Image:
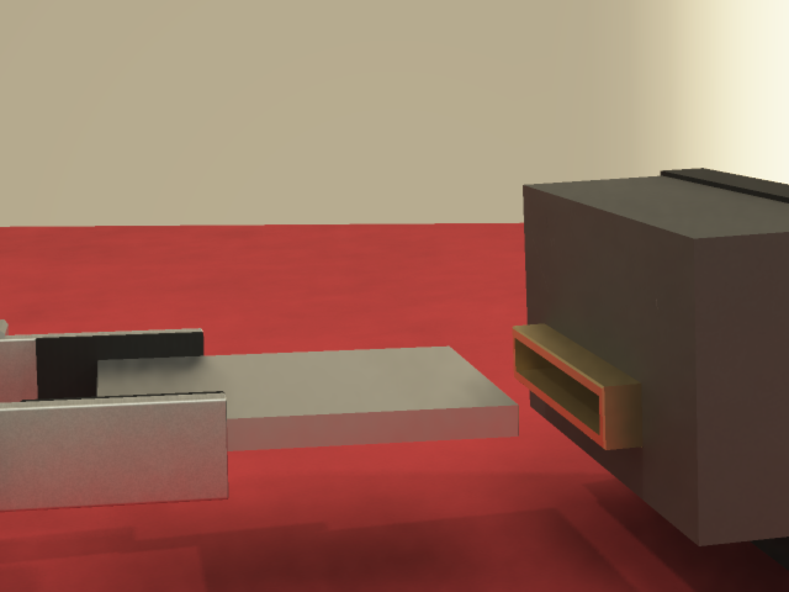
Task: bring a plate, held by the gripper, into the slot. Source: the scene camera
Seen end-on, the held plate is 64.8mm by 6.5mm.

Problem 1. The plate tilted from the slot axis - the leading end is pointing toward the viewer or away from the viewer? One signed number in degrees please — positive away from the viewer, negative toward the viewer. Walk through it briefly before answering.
If it were straight, the plate would be seen about 77° from end-on
It's seen about 77° from end-on
Its tail end leans 77 - 77 = 0°
So: 0
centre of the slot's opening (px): [553, 382]
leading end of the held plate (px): [481, 387]
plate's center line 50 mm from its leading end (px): [257, 397]
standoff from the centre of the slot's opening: 16.6 mm
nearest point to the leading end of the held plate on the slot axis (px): [481, 388]
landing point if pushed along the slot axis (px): [553, 380]
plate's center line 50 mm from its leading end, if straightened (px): [257, 406]
